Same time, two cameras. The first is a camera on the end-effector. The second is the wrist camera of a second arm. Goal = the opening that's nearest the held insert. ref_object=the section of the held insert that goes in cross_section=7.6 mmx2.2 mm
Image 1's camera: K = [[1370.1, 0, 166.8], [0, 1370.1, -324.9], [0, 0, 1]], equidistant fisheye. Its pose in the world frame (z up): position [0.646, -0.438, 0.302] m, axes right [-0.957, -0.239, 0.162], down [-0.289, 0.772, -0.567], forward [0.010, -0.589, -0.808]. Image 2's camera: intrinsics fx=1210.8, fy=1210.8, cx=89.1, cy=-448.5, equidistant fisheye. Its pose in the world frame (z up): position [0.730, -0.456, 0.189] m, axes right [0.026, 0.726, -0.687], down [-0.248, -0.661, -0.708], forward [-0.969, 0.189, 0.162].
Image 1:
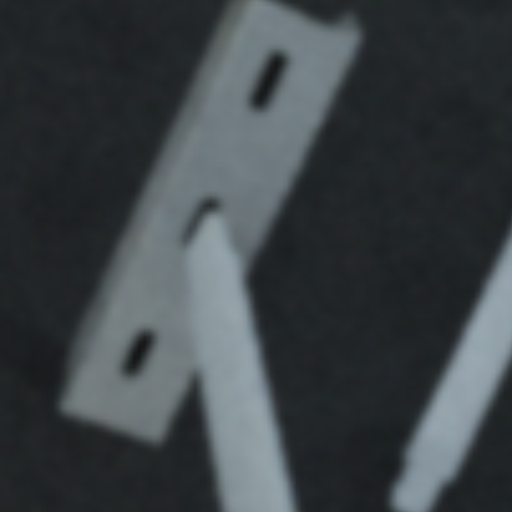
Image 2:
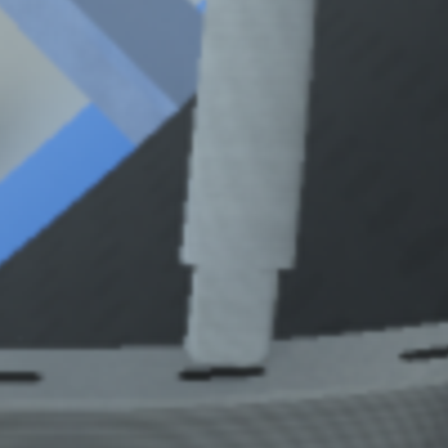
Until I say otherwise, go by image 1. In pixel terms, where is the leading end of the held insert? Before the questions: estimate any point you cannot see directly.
[203, 233]

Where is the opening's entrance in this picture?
[201, 225]

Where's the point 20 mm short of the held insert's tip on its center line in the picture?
[225, 348]

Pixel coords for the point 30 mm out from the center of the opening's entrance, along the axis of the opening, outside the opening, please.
[197, 360]

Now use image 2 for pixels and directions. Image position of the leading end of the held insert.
[227, 361]

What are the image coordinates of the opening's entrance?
[221, 373]

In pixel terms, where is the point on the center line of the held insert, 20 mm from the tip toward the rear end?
[248, 153]

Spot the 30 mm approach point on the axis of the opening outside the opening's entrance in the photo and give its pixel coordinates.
[210, 63]

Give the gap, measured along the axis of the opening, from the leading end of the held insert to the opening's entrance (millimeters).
1.0

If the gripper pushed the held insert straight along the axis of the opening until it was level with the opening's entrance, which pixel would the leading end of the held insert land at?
[227, 370]

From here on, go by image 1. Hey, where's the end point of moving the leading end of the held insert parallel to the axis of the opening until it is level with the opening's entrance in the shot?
[203, 230]

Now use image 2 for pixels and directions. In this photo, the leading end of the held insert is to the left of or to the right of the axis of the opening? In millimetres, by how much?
0.5 mm right

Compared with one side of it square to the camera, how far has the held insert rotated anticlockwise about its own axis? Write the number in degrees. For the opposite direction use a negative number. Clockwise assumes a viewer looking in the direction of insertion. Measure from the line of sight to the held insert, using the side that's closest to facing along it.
4

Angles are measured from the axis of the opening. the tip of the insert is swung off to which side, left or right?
left

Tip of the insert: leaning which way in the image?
Left

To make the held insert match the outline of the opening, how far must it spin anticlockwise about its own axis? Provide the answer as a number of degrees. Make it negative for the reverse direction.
0

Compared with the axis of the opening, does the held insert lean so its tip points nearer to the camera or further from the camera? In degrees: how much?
11° nearer

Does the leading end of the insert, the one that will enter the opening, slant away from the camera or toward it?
toward
